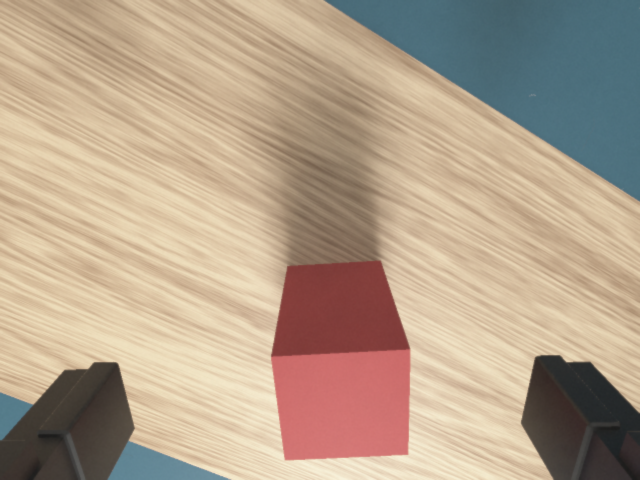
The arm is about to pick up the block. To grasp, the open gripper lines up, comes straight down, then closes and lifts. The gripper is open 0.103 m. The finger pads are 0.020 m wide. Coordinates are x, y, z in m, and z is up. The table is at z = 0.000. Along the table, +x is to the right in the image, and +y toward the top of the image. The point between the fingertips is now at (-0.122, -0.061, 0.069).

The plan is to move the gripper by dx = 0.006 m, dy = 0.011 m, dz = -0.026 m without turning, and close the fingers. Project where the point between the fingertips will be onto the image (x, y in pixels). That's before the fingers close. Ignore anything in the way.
(345, 304)

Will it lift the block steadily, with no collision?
Yes

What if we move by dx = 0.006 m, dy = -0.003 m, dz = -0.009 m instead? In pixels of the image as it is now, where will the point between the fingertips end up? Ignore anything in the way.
(346, 378)

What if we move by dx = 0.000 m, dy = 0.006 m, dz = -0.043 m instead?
(324, 291)

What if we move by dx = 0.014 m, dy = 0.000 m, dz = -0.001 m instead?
(380, 391)

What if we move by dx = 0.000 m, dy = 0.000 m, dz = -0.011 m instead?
(325, 365)

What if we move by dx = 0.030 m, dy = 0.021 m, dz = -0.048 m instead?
(410, 246)

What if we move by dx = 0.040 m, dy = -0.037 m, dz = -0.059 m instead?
(417, 362)
